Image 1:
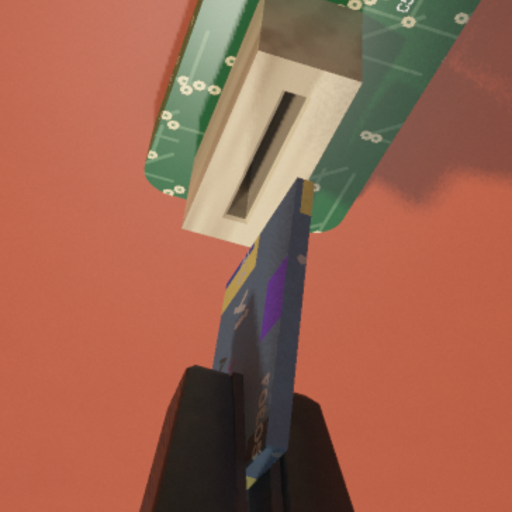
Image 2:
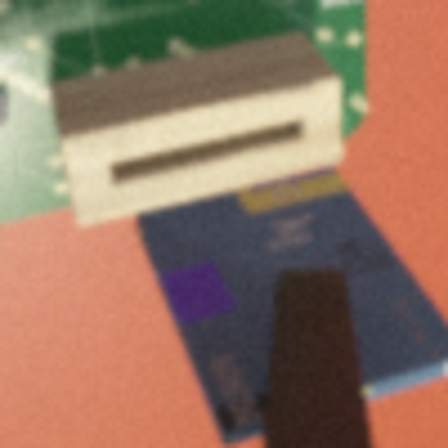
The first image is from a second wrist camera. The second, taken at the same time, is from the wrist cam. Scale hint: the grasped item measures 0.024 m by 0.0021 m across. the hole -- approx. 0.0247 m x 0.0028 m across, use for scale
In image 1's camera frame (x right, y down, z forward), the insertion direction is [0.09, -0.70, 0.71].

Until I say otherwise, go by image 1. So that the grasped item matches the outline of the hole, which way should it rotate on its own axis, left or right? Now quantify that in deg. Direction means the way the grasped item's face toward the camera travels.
left, 3 deg
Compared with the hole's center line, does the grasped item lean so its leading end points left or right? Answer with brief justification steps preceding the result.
Leading end at [267, 236]
20 mm back along its center line: [246, 384]
If it were straight, that would be at [253, 381]
The difference has a component of 6.3 px left
At about 9.43 px/mm, that's 6.3 / 9.43 = 0.7 mm
Its tail end leans asin(0.7 / 20) = 2° that way, so its leading end points right
Final answer: right
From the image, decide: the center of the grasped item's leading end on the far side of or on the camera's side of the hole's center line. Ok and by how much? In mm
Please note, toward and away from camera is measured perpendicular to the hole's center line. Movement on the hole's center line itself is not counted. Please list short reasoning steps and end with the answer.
Image 1: leading end at [267, 236], hole at [263, 162]
Image 2: leading end at [236, 194], hole at [210, 151]
Let g be the gap along the axis, d the offset away from image 1's camera, and s the offset to the right in image 1
s ≈ 1.4 mm
In image 1 it looks 8.9 mm out along the axis: 0.72 g + 0.69 d - 0.01 s = 8.9
In image 2 it looks 0.5 mm across the axis (right is positive): 1.0 d + 0.03 s = 0.5
Solving: g = 11.9 mm, d = 0.5 mm
Final answer: far side, 0.5 mm
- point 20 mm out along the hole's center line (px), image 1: [250, 287]
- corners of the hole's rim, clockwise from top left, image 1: [285, 93], [306, 100], [245, 221], [226, 216]
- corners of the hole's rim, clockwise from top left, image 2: [110, 165], [303, 120], [304, 138], [113, 183]
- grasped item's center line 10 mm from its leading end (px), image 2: [267, 248]
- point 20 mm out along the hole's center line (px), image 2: [258, 248]
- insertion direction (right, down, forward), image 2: [-0.34, -0.44, 0.83]
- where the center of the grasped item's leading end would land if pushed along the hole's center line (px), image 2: [210, 141]
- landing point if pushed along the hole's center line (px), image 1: [274, 165]
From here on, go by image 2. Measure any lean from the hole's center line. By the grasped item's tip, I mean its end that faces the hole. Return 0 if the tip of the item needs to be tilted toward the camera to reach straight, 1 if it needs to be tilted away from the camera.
1
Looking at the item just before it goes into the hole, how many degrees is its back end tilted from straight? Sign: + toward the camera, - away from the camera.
-2°
